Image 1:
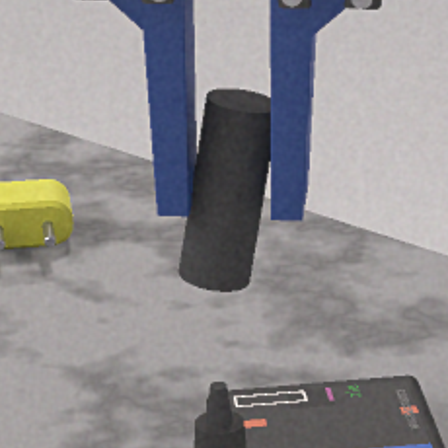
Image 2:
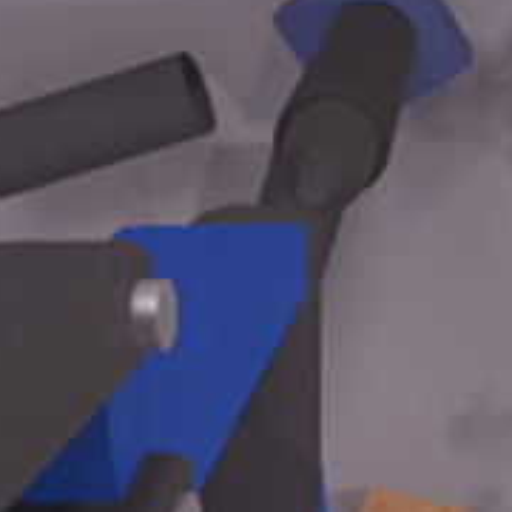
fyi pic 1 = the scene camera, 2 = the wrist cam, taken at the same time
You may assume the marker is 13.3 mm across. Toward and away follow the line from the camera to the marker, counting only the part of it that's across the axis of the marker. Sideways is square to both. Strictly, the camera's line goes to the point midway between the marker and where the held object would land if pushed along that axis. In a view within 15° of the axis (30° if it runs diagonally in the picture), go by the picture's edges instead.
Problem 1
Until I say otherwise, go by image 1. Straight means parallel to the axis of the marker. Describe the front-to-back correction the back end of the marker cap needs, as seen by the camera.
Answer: Leaning toward the camera
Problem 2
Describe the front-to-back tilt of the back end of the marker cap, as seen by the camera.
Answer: Leaning away from the camera
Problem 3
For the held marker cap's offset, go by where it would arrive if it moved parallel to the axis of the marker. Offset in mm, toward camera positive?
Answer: 4.3 mm
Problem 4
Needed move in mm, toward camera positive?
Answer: -4.3 mm
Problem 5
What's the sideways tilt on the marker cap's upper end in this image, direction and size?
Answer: Right, 10.4°
